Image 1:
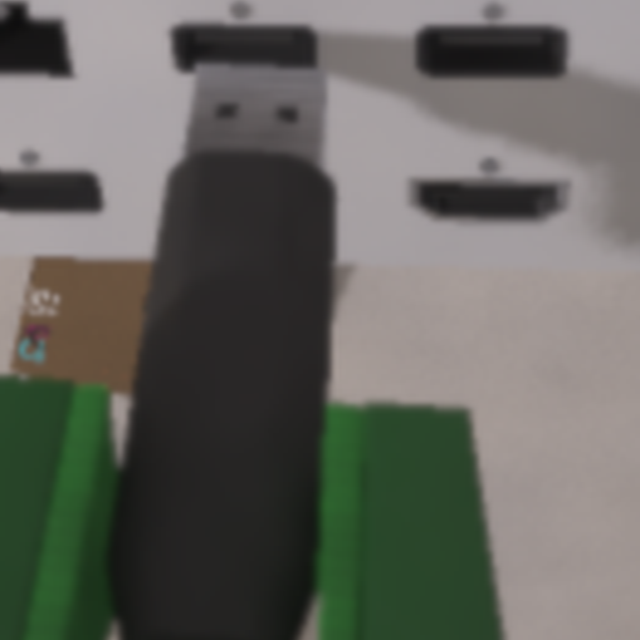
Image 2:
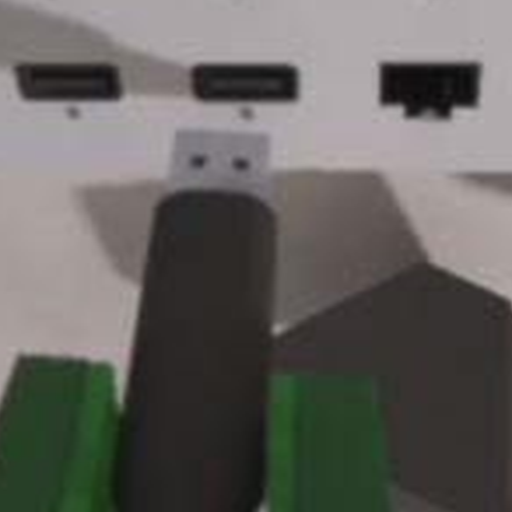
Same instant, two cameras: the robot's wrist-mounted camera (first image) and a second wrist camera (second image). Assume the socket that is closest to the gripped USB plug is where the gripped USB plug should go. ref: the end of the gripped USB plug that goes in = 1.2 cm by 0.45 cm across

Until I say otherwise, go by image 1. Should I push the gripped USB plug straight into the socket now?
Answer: Not yet. Twist the gripped USB plug 3° counterclockwise, as seen from its back end. Move the gripped USB plug 2.0 mm left and 3.6 mm away from the camera. Then slide it straight in.
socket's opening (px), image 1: [244, 49]
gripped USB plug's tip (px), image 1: [262, 82]
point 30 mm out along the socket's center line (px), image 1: [212, 317]
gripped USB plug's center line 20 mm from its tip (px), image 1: [243, 266]
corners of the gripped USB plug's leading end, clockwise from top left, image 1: [196, 61], [328, 68], [327, 103], [197, 96]
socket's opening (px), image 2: [245, 83]
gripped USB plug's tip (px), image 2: [223, 142]
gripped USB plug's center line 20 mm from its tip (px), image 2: [209, 272]
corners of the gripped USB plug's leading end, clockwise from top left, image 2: [175, 127], [270, 132], [270, 158], [177, 153]
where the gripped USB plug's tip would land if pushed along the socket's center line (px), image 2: [227, 101]
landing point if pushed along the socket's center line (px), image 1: [268, 24]
